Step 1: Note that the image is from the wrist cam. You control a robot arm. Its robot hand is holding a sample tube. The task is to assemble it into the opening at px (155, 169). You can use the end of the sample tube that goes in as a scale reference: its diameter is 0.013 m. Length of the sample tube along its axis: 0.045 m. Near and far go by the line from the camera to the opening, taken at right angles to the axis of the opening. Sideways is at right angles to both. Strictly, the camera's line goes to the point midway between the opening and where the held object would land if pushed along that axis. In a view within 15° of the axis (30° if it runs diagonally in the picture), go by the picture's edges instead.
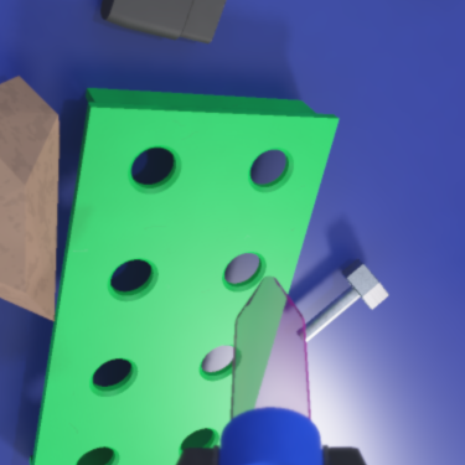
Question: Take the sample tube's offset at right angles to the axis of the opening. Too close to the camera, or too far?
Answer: Too close.
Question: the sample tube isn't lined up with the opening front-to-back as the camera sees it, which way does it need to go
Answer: back, away from the camera
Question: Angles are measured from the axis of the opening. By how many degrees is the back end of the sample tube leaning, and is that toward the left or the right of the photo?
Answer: 23°, toward the left.
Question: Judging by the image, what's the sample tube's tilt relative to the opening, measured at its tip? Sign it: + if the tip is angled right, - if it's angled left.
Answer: 23°
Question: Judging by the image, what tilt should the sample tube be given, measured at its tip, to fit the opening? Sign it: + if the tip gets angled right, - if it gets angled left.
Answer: -23°
